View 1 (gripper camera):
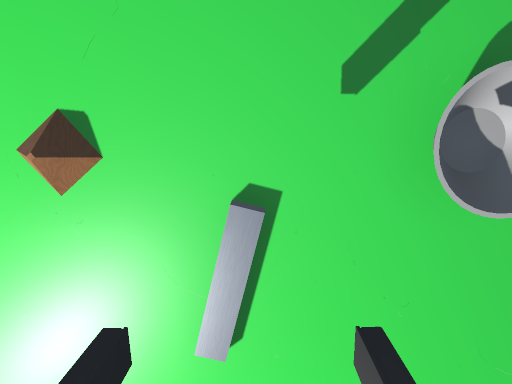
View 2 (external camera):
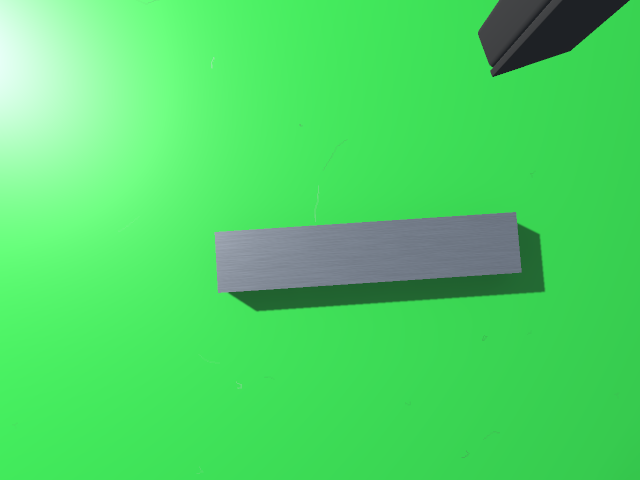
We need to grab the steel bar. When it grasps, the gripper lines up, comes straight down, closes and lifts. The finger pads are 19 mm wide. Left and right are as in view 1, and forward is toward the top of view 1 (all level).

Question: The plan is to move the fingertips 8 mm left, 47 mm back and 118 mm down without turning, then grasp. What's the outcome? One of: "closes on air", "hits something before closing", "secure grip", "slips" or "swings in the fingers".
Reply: secure grip
